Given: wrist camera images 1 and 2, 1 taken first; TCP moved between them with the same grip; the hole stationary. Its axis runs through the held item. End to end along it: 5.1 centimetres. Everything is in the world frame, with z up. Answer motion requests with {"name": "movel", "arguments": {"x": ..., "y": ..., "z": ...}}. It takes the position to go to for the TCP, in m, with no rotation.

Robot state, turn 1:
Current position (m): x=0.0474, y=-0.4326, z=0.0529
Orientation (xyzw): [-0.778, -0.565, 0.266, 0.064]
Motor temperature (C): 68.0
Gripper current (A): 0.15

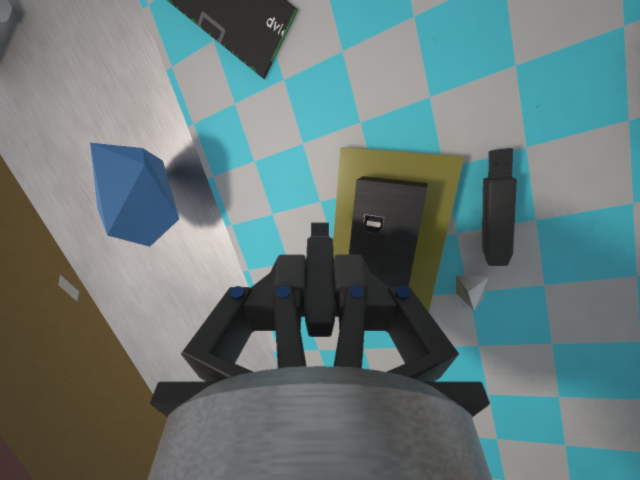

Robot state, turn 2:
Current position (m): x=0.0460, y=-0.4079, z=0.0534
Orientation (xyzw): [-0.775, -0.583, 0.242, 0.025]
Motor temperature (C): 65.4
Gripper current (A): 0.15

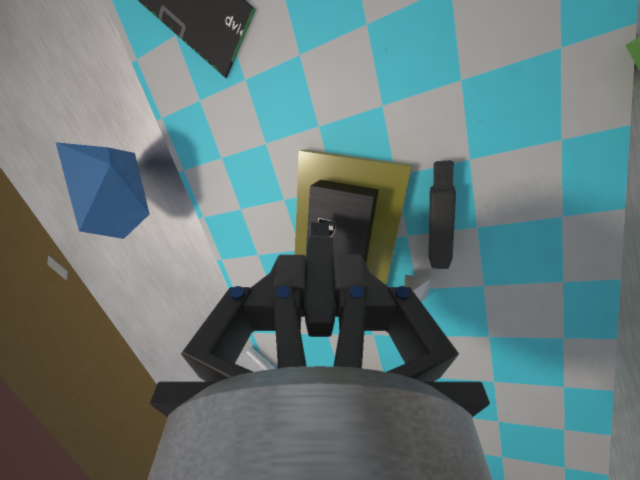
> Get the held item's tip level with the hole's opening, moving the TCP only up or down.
{"name": "movel", "arguments": {"x": 0.0460, "y": -0.4079, "z": 0.0432}}
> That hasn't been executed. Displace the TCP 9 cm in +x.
{"name": "movel", "arguments": {"x": 0.1360, "y": -0.4079, "z": 0.0534}}
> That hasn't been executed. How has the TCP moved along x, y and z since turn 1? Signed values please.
x=-0.0014, y=0.0247, z=0.0005
